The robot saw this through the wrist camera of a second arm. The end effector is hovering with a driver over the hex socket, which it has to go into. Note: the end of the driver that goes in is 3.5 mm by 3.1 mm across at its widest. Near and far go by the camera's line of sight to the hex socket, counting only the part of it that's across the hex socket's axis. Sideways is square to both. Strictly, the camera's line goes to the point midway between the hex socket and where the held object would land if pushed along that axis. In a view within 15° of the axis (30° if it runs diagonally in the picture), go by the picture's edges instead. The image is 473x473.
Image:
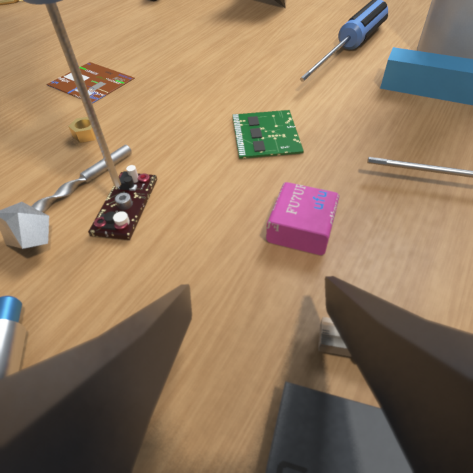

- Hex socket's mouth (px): (122, 197)
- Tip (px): (117, 185)
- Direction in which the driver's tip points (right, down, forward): [0.02, 0.64, 0.77]
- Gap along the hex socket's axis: 0.0086 m
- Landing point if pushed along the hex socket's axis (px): (122, 197)
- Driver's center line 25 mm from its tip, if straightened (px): (102, 143)
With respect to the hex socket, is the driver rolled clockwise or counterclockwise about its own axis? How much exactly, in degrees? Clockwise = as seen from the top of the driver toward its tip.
Can't tell exactly from this view: somewhere between 38° clockwise and 14° counterclockwise. I'd look again from closer, or from another side.
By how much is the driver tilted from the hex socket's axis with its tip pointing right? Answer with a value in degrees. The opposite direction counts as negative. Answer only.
0
